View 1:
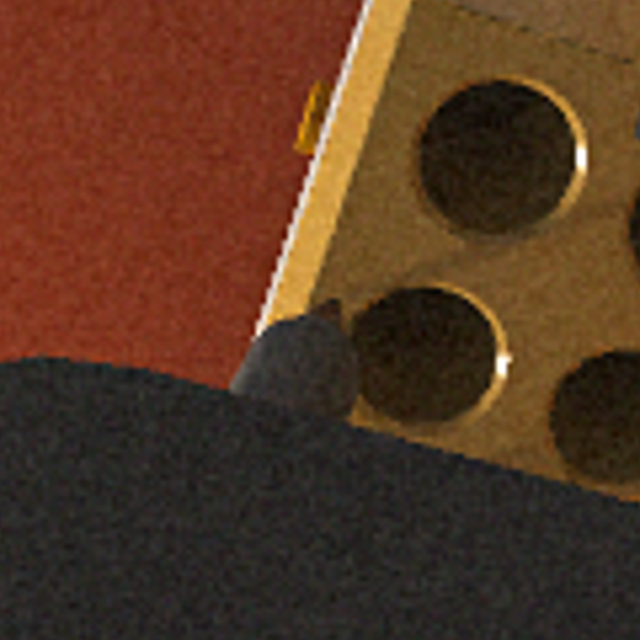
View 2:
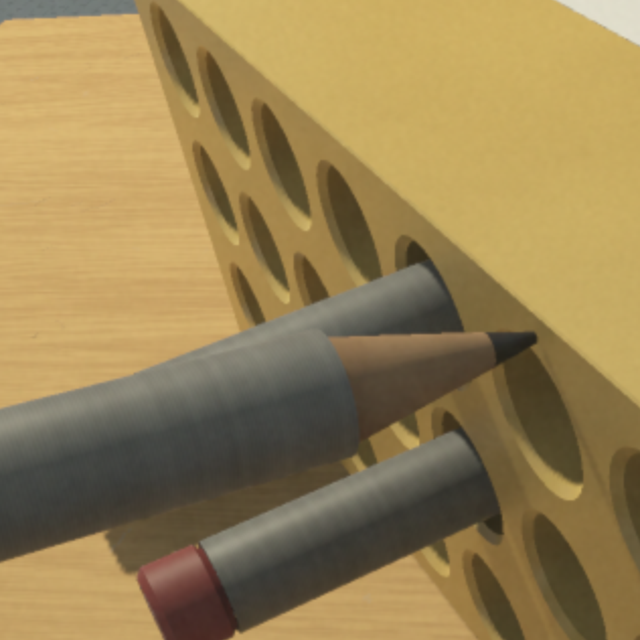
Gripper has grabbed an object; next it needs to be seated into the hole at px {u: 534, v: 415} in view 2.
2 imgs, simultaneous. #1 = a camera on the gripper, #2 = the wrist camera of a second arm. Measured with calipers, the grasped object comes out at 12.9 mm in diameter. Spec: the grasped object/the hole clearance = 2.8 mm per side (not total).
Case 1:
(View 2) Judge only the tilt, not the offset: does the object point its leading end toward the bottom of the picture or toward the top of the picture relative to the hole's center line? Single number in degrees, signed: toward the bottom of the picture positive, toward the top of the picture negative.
6
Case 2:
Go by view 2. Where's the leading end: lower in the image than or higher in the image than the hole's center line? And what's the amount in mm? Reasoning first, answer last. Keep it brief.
Leading end at (535, 337), hole at (534, 415)
Gap along the axis ≈ 0.2 mm
Pushed straight in, it lands at (537, 336)
Its miss has a component of 71.3 px toward the top of the picture
Scale that way ≈ 9.29 px/mm
Offset = 71.3 / 9.29 = 7.7 mm
Answer: 7.7 mm higher
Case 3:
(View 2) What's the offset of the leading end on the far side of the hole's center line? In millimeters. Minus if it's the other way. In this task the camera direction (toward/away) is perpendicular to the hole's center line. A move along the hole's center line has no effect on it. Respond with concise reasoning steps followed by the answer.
View 2: leading end at (535, 337), hole at (534, 415)
View 1: leading end at (333, 303), hole at (423, 360)
Let g be the gap along the axis, d the offset away from view 2's camera, and s the offset downward in view 2
s ≈ -7.7 mm
In view 2 it looks -3.3 mm out along the axis: 0.95 g + 0.32 d + 0.01 s = -3.3
In view 1 it looks -7.7 mm out along the axis: 0.41 g + 0.88 d - 0.23 s = -7.7
Solving: g = 0.3 mm, d = -10.9 mm
Answer: -10.9
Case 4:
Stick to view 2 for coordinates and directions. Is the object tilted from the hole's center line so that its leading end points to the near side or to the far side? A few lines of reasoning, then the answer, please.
If it were straight, the object would be seen about 70° from end-on
It's seen about 65° from end-on
Its back end leans 70 - 65 = 5° to the near side, so its leading end points to the far side
Answer: far side
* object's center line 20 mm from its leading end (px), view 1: (307, 363)
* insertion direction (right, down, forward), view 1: [0.02, -0.46, 0.89]
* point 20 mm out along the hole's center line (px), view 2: (372, 487)
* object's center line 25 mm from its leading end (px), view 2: (307, 400)
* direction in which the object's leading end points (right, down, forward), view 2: [0.86, -0.28, 0.43]
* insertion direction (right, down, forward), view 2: [0.85, -0.40, 0.35]
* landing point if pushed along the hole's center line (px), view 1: (333, 302)
